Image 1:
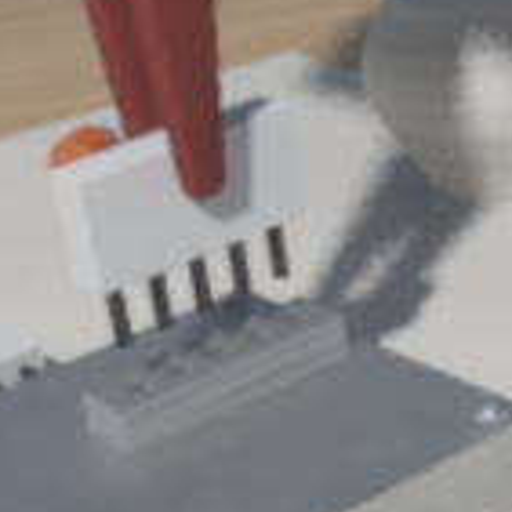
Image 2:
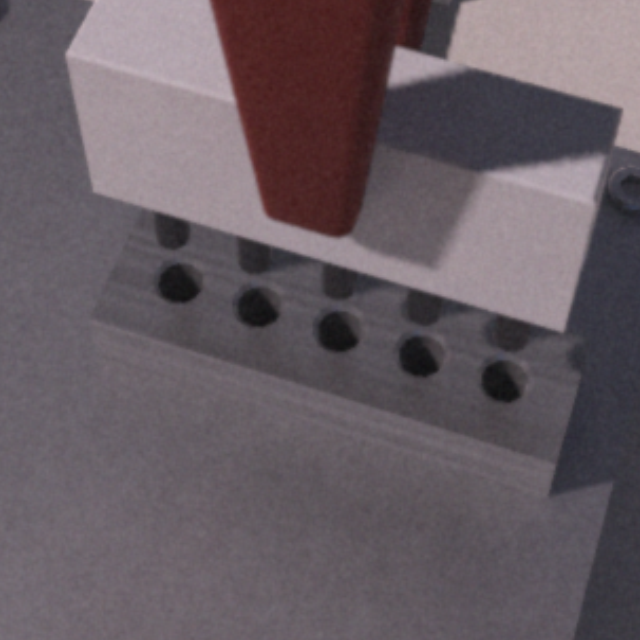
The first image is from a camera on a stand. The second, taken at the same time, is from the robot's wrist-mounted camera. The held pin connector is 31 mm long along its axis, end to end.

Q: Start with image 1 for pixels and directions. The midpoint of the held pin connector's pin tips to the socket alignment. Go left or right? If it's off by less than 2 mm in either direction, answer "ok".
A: ok

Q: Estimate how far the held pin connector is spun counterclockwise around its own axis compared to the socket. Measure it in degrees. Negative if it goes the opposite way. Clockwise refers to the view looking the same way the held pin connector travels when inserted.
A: 0

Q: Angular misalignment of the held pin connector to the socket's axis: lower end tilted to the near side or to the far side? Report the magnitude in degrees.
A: 0°

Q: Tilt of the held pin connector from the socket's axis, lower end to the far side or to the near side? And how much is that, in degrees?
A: 0°
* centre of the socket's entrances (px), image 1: (214, 351)
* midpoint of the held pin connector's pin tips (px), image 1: (205, 309)
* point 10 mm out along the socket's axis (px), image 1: (204, 297)
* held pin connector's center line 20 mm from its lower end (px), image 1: (184, 198)
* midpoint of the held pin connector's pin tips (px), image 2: (339, 284)
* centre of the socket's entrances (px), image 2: (340, 328)
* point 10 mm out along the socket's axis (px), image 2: (340, 275)
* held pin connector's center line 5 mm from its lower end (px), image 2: (339, 256)
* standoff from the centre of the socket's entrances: 0.0079 m
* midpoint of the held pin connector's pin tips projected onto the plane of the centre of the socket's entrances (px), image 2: (338, 326)
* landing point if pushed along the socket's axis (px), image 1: (212, 351)
